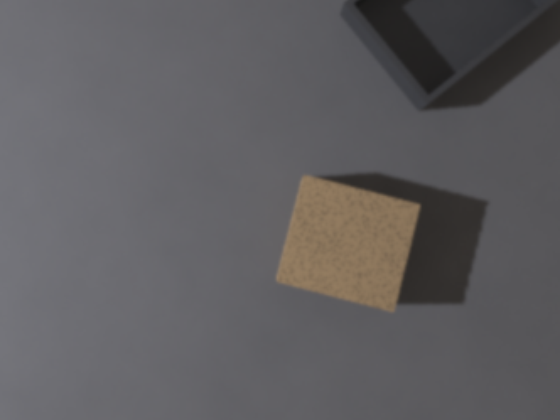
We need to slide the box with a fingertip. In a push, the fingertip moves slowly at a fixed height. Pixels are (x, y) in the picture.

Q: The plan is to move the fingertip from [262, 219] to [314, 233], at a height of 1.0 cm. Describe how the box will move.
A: It slides along with almost no turn.

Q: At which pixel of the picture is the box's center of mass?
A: [345, 241]

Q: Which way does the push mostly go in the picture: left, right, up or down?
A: right
